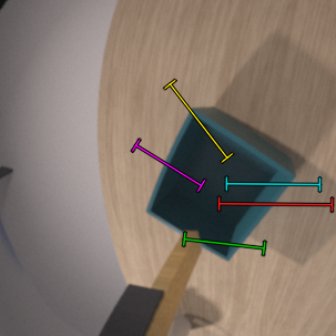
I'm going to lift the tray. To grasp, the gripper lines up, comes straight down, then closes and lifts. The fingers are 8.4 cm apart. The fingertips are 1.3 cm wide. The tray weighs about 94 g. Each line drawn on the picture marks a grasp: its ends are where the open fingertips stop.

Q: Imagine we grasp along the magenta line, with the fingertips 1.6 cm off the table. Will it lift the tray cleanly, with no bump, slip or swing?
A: Yes.
